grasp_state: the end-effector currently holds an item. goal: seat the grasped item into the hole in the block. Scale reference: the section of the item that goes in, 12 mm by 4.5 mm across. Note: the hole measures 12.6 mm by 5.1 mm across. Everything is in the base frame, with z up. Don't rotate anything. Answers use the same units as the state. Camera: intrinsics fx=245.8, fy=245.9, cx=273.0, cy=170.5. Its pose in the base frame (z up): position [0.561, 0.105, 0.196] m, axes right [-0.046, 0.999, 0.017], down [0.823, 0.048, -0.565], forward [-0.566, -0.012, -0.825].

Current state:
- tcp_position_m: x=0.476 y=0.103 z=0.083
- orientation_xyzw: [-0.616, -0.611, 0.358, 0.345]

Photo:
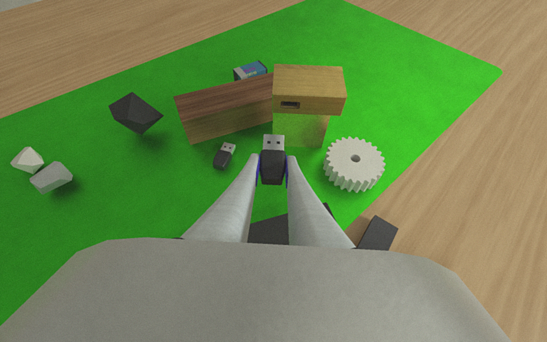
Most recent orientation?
[-0.616, -0.611, 0.358, 0.345]
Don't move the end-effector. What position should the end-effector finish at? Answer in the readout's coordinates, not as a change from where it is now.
x=0.476 y=0.103 z=0.083
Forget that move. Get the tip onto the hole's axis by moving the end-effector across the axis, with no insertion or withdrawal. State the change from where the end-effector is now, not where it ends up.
x=0.000 y=0.010 z=-0.008
